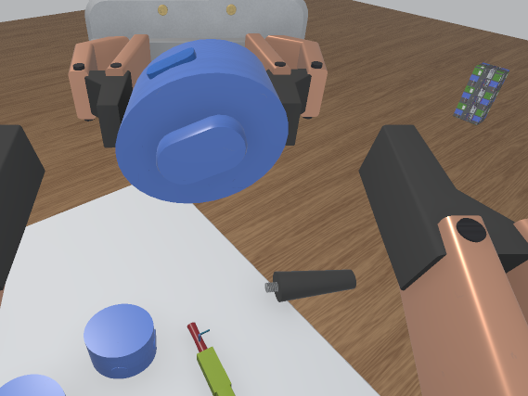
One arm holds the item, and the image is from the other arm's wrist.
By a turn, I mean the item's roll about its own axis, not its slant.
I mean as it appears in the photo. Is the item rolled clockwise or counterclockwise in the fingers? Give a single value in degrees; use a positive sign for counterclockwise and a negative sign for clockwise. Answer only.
24
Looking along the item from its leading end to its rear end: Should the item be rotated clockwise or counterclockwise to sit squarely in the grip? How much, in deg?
24° clockwise
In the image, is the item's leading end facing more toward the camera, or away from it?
Toward
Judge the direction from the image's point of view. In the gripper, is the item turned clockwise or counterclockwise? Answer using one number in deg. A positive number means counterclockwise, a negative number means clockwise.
24
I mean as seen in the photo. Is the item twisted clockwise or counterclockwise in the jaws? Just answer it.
Counterclockwise
